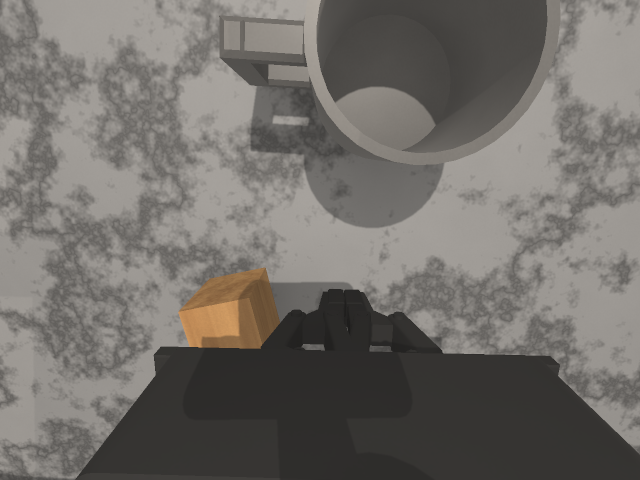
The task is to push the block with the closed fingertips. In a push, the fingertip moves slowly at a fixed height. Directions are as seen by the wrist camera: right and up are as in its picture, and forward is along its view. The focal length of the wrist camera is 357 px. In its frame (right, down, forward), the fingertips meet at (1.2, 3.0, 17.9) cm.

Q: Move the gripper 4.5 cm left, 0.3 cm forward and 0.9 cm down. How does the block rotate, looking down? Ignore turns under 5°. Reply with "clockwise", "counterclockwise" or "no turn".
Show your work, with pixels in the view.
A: The push goes from (343, 300) to (255, 318).
In the view, it goes mostly left.
The center of mass is at (236, 320).
The push's line passes through the center of mass.
Pushing left, through the center of mass, slides it with almost no turn.
Answer: no turn

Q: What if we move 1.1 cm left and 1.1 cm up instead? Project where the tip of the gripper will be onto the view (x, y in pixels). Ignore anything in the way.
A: (321, 277)
